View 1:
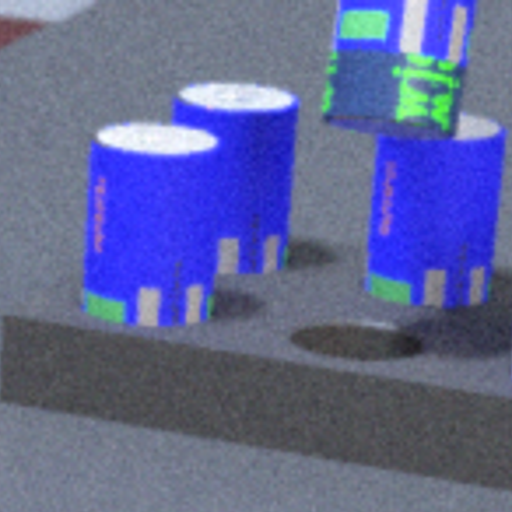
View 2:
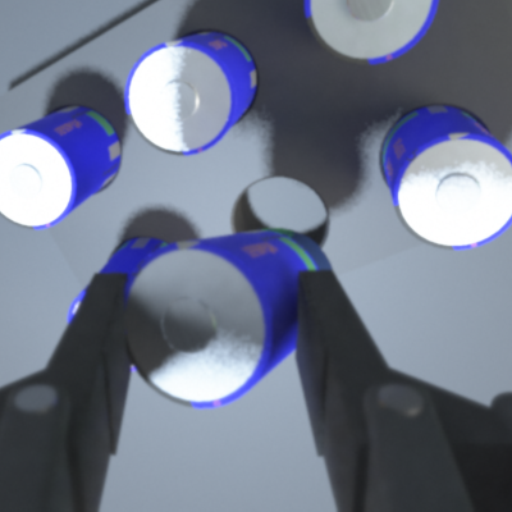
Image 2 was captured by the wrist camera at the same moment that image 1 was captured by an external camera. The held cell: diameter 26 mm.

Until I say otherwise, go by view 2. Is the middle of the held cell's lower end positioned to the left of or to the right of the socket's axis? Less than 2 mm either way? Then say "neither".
Right
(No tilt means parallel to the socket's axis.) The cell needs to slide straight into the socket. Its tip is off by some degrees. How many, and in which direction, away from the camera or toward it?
13.9 degrees, away from the camera.
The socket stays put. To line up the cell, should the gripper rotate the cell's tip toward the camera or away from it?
Rotate the tip 13.9° toward the camera.
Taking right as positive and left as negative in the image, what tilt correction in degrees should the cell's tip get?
-13.9°
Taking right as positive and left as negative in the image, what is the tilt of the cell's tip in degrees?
13.9°
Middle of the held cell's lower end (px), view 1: (388, 129)
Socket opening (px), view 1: (358, 339)
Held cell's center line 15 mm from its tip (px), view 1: (400, 50)
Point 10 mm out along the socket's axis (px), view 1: (362, 290)
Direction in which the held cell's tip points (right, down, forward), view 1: [-0.13, 0.99, 0.10]
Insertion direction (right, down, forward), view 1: [-0.04, 0.91, 0.42]
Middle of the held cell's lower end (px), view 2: (278, 285)
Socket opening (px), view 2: (279, 223)
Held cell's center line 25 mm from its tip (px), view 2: (242, 301)
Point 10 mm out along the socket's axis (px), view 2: (276, 234)
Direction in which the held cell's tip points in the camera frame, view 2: [0.42, -0.03, 0.91]
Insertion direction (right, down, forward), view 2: [0.24, -0.31, 0.92]
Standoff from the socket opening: 42.3 mm
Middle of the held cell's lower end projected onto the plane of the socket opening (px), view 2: (290, 224)
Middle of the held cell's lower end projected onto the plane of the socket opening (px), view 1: (369, 344)
